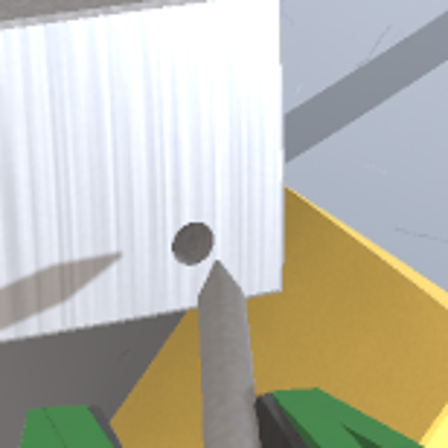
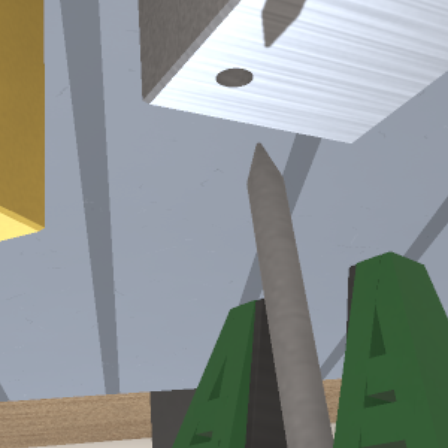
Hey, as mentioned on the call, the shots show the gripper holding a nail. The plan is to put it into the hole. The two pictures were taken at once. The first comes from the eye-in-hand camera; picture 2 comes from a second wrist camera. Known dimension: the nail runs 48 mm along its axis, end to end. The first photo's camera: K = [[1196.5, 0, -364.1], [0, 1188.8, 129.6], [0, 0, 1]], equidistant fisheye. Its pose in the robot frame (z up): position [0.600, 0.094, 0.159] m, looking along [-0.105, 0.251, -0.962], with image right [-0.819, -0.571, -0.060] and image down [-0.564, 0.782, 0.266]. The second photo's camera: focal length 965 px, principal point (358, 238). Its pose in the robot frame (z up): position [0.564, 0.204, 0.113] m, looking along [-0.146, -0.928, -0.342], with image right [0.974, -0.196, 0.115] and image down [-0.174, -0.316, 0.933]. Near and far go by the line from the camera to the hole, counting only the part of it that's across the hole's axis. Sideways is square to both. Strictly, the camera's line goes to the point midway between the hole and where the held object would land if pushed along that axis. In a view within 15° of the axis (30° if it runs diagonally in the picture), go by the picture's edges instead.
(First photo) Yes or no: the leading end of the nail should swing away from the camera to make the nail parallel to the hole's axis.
No
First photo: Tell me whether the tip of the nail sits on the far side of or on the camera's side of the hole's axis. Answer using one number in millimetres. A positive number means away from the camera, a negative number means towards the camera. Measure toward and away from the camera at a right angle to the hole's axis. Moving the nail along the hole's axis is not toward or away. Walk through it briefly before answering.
The first photo: leading end at (217, 263), hole at (193, 243)
The second photo: leading end at (258, 144), hole at (234, 77)
Let g be the gap along the axis, d the offset away from the first photo's camera, and s the offset downward in the first photo
s ≈ -0.3 mm
In the first photo it looks 3.0 mm out along the axis: 0.51 g + 0.86 d = 3.0
In the second photo it looks 8.3 mm out along the axis: 0.87 g + 0.1 d - 0.49 s = 8.3
Solving: g = 9.6 mm, d = -2.2 mm
Answer: -2.2
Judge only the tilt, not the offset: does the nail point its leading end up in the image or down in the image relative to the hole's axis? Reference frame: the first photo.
Up
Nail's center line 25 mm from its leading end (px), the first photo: (230, 428)
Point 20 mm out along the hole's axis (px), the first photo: (272, 323)
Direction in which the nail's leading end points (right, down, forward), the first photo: [0.36, -0.42, 0.83]
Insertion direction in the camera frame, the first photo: [0.06, -0.27, 0.96]
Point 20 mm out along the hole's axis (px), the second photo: (246, 223)
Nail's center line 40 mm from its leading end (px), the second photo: (307, 423)
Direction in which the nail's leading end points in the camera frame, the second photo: [-0.18, -0.74, 0.64]
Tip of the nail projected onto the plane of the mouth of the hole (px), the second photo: (252, 76)
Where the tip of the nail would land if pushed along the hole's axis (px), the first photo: (181, 228)
